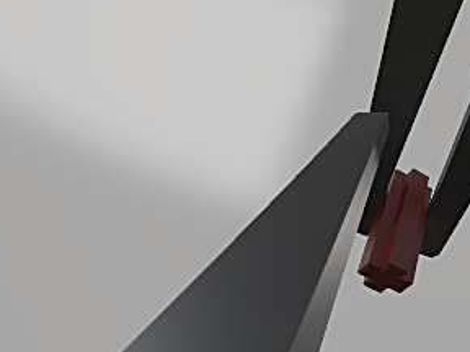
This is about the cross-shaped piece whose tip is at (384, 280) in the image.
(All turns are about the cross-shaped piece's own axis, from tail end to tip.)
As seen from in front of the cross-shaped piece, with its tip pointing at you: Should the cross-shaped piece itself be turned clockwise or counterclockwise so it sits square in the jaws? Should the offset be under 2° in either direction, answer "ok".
counterclockwise
